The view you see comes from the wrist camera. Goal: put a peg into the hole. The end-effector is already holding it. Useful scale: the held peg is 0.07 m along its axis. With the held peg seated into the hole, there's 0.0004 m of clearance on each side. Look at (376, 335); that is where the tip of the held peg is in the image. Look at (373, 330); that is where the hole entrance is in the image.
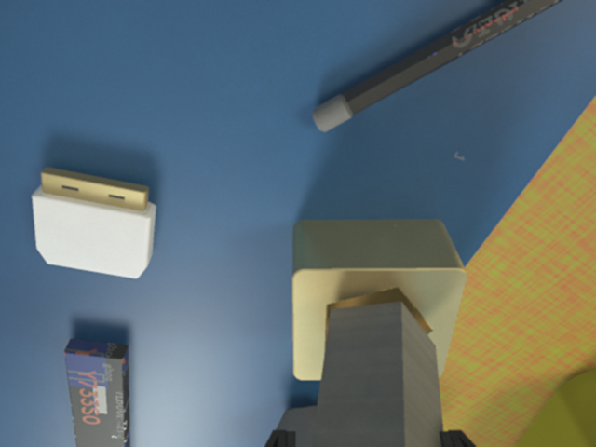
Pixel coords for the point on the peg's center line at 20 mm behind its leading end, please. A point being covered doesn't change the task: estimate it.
(374, 391)
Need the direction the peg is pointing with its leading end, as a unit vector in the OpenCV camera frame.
[0.16, -0.59, 0.79]
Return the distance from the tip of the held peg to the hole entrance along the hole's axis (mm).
4.0 mm
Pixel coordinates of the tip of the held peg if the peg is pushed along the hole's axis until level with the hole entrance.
(374, 325)
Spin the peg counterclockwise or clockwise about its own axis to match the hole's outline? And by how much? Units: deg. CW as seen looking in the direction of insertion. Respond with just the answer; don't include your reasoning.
0°
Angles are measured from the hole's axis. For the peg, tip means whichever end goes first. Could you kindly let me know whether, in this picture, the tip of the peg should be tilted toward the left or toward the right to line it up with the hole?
The tip should be tilted toward the left.
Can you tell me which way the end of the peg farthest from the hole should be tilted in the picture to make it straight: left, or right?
Right
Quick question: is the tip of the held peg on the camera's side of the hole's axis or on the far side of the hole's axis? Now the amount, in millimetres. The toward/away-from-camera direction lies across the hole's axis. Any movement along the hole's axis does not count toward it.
camera's side, 1.8 mm
